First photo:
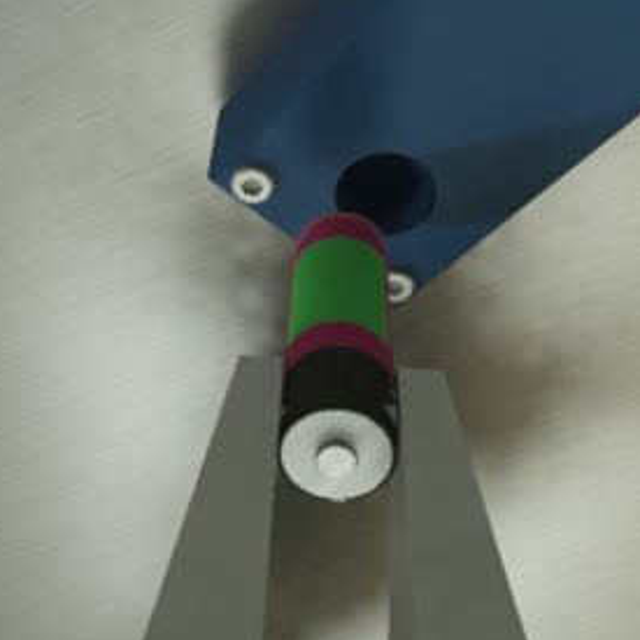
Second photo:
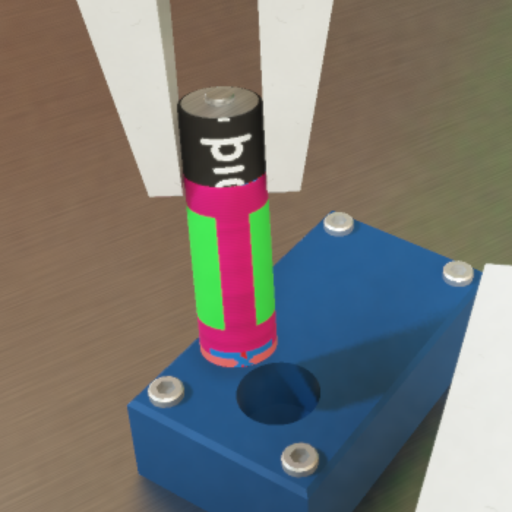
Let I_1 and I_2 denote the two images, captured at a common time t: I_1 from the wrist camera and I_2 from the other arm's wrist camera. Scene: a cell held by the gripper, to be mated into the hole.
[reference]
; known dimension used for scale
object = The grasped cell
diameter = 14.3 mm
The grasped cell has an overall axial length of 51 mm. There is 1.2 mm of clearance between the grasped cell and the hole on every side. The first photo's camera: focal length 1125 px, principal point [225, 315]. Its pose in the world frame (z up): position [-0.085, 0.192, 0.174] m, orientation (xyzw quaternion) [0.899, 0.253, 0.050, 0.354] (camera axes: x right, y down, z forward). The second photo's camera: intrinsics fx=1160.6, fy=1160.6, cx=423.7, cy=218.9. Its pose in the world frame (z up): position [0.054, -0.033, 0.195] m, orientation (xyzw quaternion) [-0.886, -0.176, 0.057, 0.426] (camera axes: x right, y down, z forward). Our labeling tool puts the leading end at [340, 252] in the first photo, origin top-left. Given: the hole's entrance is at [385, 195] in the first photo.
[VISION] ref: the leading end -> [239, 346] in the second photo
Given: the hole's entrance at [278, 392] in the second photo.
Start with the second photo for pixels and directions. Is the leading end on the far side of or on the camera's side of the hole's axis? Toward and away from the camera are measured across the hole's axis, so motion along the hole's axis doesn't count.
Camera's side

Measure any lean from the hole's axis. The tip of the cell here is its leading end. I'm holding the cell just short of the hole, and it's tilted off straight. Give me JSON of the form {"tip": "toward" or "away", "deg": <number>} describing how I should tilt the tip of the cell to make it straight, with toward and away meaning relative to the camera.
{"tip": "away", "deg": 10.1}

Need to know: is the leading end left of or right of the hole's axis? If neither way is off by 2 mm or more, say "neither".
Left

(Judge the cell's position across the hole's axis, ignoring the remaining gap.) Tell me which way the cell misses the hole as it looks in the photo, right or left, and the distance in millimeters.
Left, 7.0 millimeters
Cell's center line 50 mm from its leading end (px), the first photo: [336, 455]
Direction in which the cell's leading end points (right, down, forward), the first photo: [0.10, -0.52, 0.85]
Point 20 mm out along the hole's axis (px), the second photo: [275, 320]
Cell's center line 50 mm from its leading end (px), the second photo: [219, 101]
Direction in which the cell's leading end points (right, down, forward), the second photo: [-0.01, 0.87, 0.49]
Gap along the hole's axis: 14.6 mm
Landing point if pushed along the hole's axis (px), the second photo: [243, 398]
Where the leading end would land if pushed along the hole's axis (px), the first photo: [342, 197]
